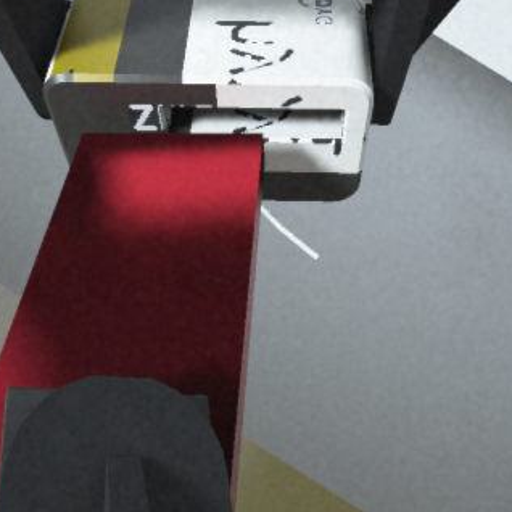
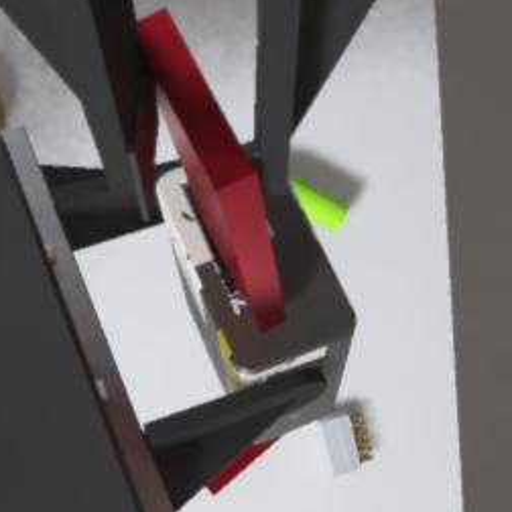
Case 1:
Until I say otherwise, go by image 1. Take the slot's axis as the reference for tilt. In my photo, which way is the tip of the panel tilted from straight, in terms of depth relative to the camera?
Away from the camera

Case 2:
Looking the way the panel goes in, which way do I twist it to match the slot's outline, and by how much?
Clockwise, 3°

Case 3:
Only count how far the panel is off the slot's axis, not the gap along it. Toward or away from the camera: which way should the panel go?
Toward the camera

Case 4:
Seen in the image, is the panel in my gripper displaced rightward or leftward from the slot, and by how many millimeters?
Leftward, 12 mm

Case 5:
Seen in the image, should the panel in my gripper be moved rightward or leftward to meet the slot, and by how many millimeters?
Rightward, 12 mm

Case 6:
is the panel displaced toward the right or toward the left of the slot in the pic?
toward the left

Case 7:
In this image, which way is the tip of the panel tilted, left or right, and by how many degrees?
Right, 2 degrees

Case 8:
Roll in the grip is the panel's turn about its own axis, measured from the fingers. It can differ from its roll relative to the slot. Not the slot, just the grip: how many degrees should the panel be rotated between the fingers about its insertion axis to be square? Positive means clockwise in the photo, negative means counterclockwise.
27°

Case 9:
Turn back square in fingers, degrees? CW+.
+27°
